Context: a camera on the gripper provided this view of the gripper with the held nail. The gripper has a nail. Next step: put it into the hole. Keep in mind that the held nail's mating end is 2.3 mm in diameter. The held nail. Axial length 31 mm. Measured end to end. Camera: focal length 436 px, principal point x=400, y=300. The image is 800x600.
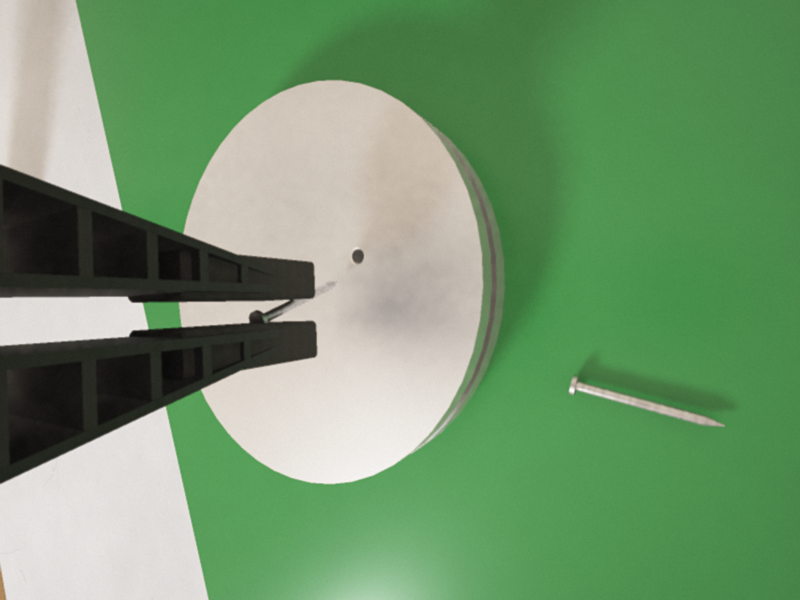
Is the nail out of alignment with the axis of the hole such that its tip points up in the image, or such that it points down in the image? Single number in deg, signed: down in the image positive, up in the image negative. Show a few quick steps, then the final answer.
Tip at x=337, y=281
30 mm back along its center line: x=259, y=320
If it were straight, that would be at x=253, y=277
The difference has a component of 43.0 px down in the image
At about 4.39 px/mm, that's 43.0 / 4.39 = 9.8 mm
Its tail end leans asin(9.8 / 30) = 19° that way, so its tip points up in the image
Final answer: -19
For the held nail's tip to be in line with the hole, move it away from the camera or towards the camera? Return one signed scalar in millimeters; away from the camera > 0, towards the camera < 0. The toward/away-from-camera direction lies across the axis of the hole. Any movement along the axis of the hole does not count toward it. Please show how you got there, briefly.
Tip at x=337, y=281, hole at x=357, y=256
Gap along the axis ≈ 2.0 mm
Pushed straight in, it lands at x=342, y=281
Its miss has a component of 12.7 px away from the camera
Scale that way ≈ 2.8 px/mm
Offset = 12.7 / 2.8 = 4.5 mm
Final answer: -4.5
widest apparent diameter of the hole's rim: 15 px
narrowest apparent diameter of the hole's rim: 12 px
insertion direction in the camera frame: [0.51, -0.01, 0.86]
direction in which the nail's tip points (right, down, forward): [0.49, -0.34, 0.81]
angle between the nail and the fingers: 19 degrees
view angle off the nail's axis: 42 degrees
